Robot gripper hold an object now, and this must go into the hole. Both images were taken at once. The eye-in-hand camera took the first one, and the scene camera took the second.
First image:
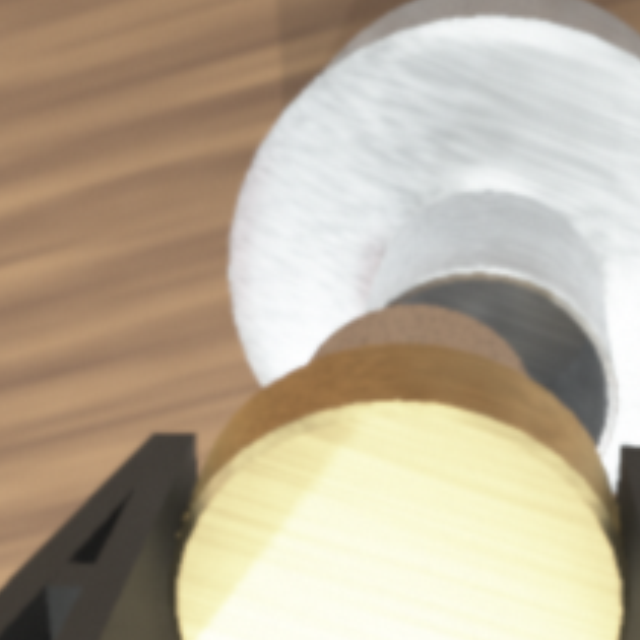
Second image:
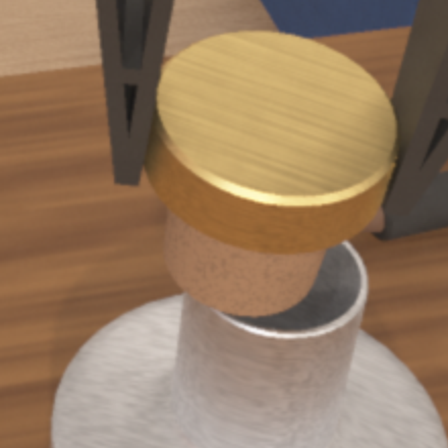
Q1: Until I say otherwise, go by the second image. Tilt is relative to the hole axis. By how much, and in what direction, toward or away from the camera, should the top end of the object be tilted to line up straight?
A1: 4° away from the camera
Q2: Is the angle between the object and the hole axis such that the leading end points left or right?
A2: Left
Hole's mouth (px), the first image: (479, 401)
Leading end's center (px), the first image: (414, 414)
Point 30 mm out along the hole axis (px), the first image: (468, 521)
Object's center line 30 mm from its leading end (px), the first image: (403, 562)
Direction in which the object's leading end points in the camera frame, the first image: [-0.01, -0.38, 0.93]
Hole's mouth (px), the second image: (277, 270)
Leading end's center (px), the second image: (239, 256)
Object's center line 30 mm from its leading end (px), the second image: (268, 142)
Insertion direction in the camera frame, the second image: [-0.02, 0.78, 0.62]
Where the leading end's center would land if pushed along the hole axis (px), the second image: (237, 269)
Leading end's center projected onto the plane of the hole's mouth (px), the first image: (417, 403)
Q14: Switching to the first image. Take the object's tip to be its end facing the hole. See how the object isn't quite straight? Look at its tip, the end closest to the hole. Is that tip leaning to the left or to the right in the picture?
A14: Left
